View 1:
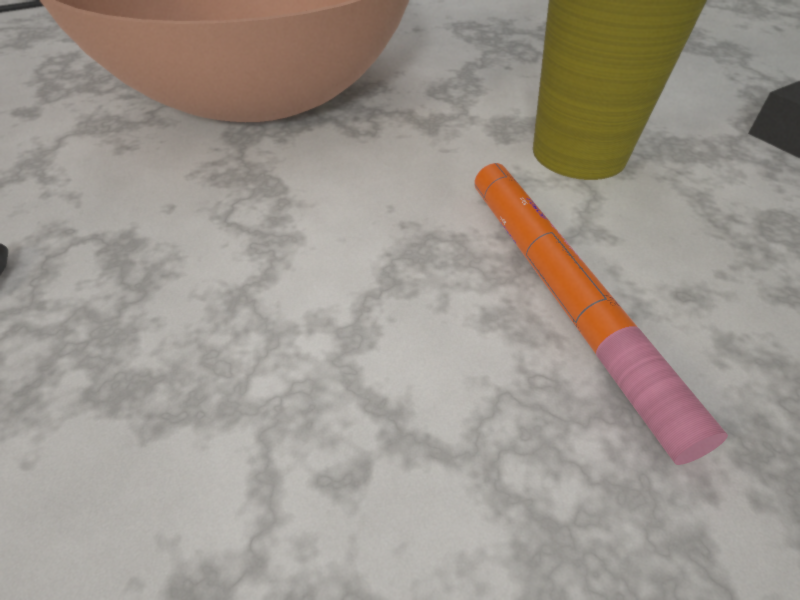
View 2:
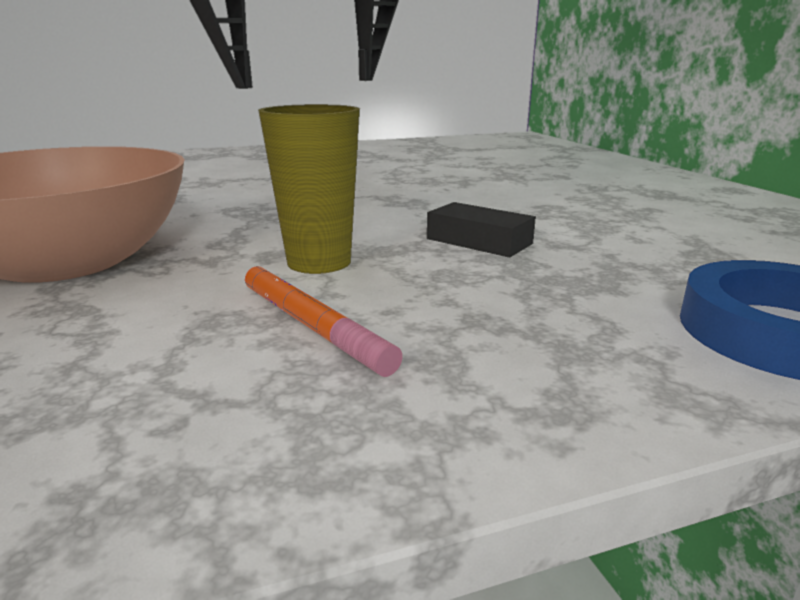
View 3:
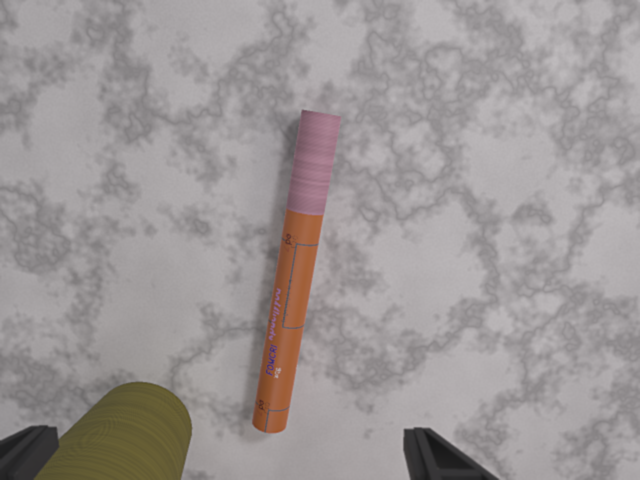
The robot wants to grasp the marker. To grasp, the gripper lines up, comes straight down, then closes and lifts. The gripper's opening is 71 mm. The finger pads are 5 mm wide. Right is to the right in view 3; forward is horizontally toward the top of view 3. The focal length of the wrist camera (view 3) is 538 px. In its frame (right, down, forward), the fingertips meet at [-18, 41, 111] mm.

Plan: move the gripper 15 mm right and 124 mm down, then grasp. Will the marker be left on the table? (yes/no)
no

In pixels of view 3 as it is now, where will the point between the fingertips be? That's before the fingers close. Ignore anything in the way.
[313, 269]

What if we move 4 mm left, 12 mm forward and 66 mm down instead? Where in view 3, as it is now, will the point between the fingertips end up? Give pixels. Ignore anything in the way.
[251, 284]

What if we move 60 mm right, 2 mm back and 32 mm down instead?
[479, 373]

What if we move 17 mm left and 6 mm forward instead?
[144, 412]
